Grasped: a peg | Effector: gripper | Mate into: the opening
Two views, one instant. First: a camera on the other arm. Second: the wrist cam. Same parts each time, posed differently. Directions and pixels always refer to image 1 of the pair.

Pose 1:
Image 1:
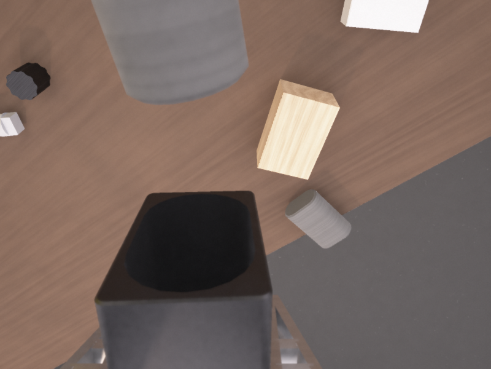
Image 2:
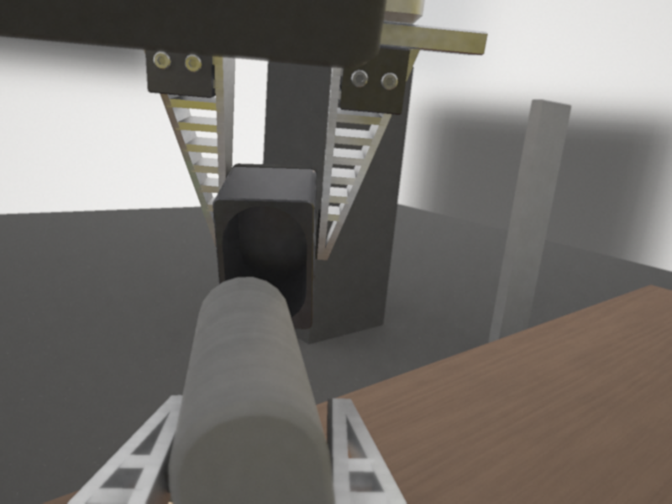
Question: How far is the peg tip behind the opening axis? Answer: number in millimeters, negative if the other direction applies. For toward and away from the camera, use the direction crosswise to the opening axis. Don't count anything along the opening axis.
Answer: 3.1
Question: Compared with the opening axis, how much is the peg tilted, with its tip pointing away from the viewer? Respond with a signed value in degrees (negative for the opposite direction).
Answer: 12
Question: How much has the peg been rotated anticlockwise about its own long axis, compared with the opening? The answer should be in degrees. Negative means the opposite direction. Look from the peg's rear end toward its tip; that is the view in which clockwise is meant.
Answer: 7
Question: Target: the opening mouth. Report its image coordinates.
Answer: (194, 231)
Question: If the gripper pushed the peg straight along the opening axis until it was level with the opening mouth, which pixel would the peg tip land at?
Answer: (196, 223)
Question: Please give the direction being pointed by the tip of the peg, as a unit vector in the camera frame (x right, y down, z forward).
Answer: [0.17, 0.80, 0.58]

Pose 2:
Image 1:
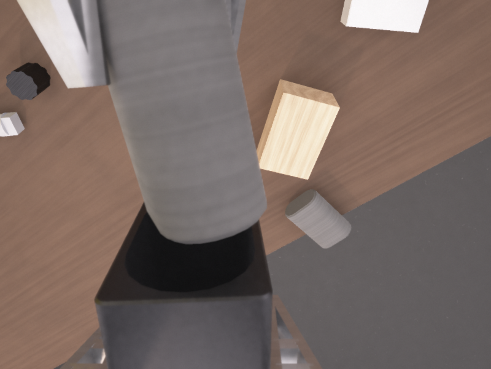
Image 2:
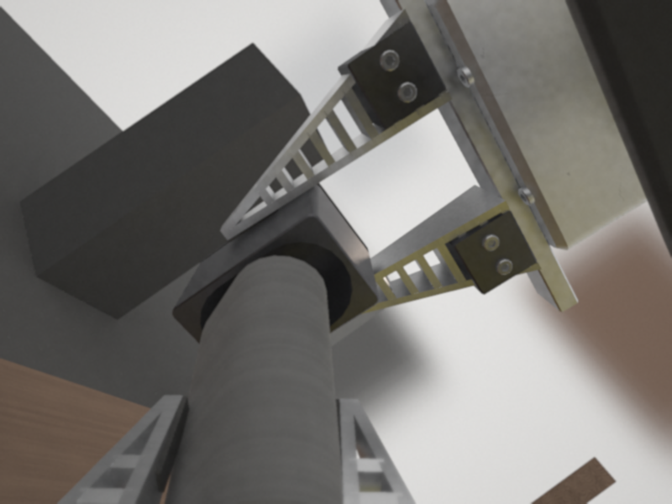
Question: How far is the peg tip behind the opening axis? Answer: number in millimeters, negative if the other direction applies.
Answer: 1.5
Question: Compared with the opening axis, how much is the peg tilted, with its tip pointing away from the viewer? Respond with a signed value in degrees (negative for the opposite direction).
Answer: -6
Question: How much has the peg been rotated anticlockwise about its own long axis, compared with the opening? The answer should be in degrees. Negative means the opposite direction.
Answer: 22
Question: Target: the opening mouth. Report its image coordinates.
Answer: (194, 231)
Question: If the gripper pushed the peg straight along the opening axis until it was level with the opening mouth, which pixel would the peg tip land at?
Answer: (204, 226)
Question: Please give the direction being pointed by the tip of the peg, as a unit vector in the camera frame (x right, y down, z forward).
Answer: [0.21, 0.93, 0.29]

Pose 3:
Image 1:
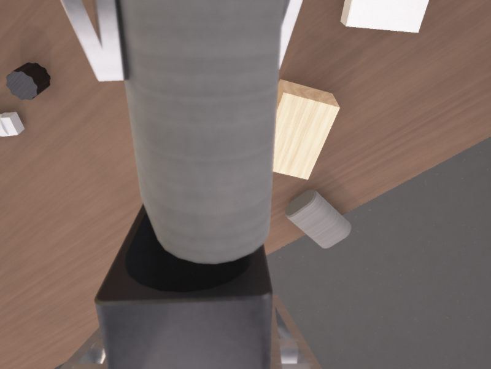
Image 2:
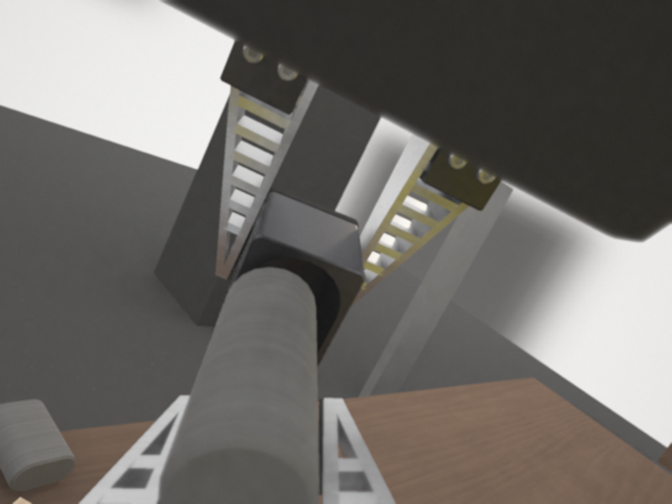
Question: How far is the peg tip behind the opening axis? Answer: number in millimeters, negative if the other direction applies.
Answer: -0.4
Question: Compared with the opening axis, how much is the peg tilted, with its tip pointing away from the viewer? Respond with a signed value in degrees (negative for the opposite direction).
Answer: 7
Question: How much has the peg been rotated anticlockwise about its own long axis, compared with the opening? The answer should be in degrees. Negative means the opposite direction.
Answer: 22
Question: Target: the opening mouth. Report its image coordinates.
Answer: (194, 231)
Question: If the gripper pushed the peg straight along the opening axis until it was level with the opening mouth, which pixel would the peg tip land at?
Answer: (201, 231)
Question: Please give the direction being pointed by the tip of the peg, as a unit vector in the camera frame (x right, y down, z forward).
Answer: [-0.02, 0.88, 0.48]

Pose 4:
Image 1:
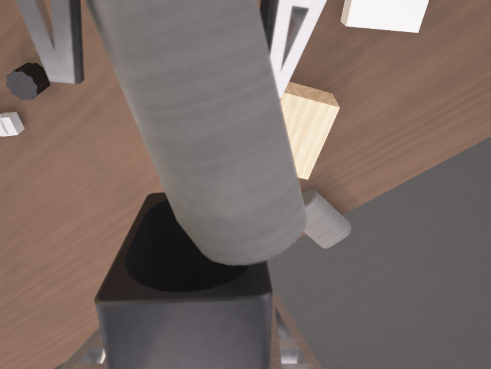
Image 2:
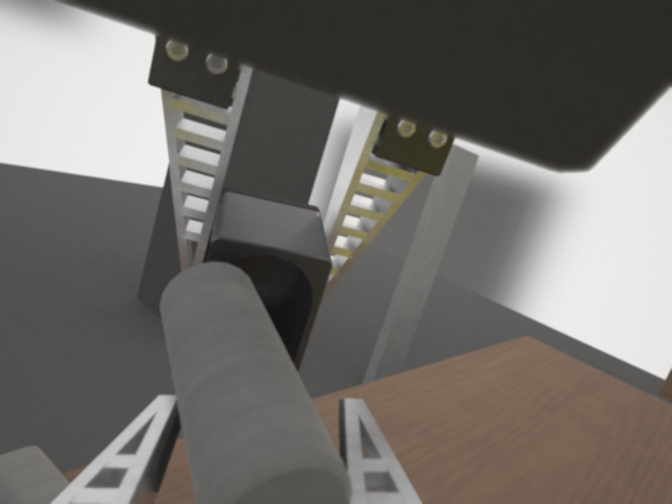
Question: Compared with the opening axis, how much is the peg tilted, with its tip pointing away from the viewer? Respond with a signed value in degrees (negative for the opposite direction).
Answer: 3
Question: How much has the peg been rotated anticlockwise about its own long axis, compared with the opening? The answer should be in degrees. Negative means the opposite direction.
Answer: 24
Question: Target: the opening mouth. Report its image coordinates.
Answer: (194, 231)
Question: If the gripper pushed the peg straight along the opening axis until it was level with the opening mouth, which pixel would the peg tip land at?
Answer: (236, 230)
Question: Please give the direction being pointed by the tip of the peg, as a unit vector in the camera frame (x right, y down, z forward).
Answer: [0.27, 0.86, 0.43]

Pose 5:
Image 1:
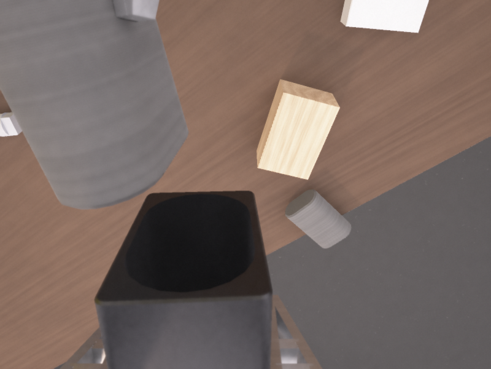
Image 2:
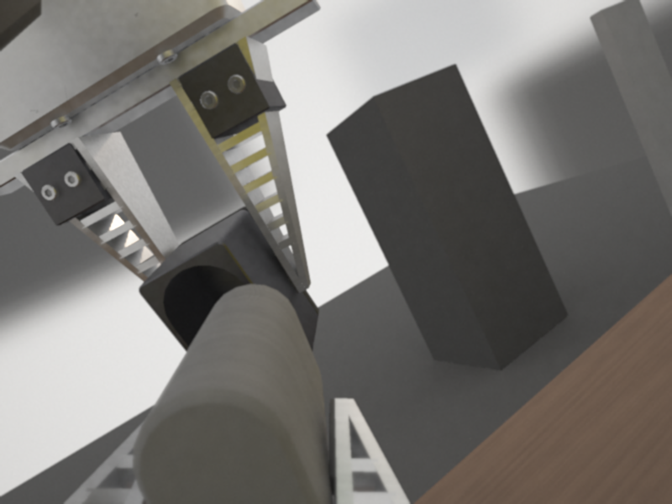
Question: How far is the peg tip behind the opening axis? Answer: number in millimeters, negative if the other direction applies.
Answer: 7.4
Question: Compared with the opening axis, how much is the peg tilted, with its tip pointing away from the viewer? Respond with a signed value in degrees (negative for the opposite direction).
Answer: 4
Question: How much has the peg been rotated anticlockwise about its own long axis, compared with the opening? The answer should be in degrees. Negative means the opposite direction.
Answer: -10
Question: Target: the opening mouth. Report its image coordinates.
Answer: (194, 231)
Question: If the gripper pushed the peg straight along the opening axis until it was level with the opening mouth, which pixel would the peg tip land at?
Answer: (140, 220)
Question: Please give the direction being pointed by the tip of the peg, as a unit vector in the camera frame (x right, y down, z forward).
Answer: [0.20, 0.86, 0.47]
